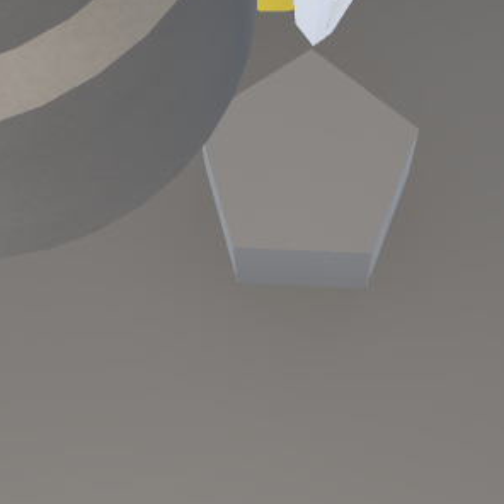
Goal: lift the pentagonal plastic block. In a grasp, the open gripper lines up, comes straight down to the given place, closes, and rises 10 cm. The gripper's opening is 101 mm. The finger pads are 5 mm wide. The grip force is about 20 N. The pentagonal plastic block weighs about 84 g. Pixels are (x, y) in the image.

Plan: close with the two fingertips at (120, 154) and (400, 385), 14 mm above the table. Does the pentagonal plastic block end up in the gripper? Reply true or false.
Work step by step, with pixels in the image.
Way in: clear.
The fingers overlap it by 27 mm from their tips.
They only catch its edge, so the first finger pushes it aside.
Answer: false
